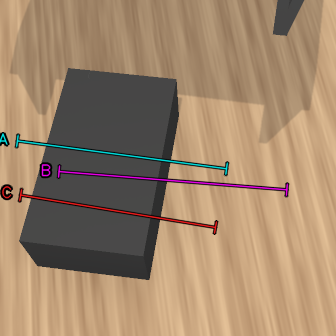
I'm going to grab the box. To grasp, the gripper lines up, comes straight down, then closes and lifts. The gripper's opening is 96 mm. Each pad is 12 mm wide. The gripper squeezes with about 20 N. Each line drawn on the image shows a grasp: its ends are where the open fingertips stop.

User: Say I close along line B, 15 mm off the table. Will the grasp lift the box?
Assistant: No
